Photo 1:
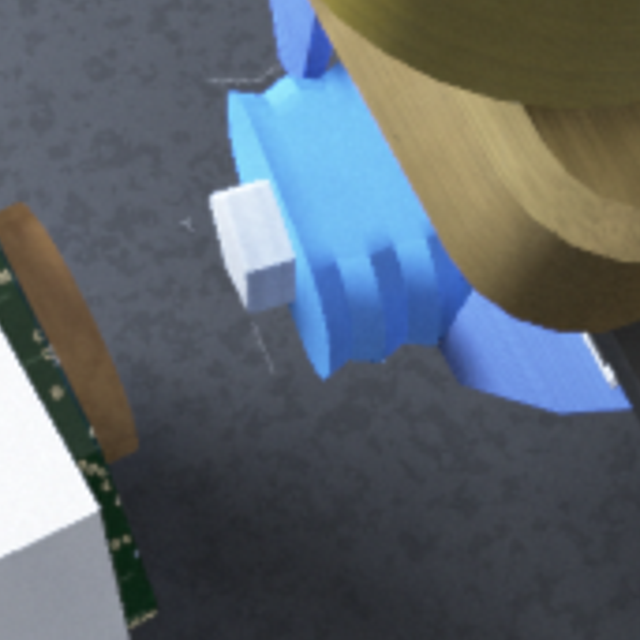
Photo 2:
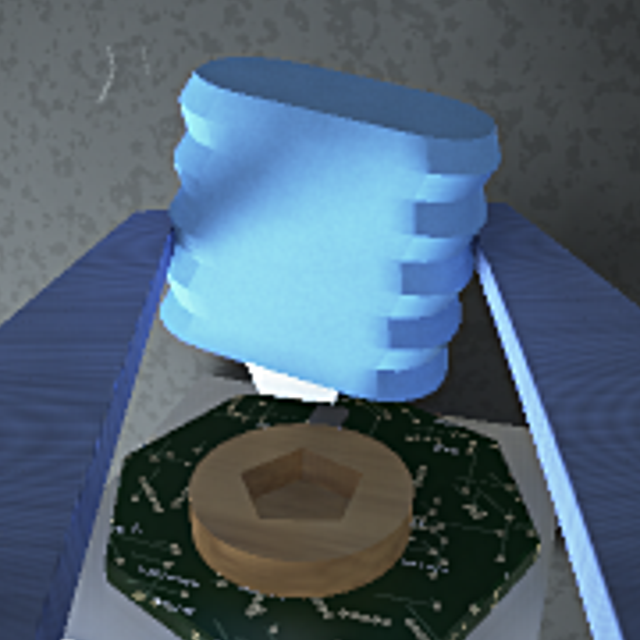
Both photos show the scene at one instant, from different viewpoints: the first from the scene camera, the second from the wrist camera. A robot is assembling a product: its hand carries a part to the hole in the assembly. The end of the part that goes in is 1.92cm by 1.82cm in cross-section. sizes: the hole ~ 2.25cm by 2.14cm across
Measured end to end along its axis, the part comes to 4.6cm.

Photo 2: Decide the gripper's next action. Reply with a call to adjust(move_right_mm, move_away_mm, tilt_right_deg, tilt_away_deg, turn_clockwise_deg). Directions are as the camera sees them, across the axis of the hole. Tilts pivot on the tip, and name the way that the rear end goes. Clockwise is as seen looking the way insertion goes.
adjust(0.5, 2.6, -9, 3, 1)
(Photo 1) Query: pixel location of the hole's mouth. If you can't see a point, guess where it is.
(76, 328)
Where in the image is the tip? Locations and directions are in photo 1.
(230, 249)
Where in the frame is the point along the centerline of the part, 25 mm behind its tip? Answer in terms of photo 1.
(387, 202)
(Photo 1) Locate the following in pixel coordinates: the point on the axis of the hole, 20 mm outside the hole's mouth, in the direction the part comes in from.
(196, 272)
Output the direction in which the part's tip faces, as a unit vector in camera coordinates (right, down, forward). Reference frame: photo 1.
[-0.94, 0.30, -0.14]
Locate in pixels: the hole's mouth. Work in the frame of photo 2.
(301, 485)
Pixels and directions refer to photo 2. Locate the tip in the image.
(297, 370)
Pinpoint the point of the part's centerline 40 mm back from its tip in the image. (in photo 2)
(338, 134)
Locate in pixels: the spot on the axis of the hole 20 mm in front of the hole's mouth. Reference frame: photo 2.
(300, 391)
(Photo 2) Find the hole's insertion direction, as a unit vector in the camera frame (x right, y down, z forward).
[0.01, 0.92, 0.38]
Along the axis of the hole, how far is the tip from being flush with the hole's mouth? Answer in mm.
25.5 mm
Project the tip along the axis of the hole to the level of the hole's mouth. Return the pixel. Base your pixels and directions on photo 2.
(298, 494)
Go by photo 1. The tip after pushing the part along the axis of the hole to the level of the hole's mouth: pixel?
(75, 320)
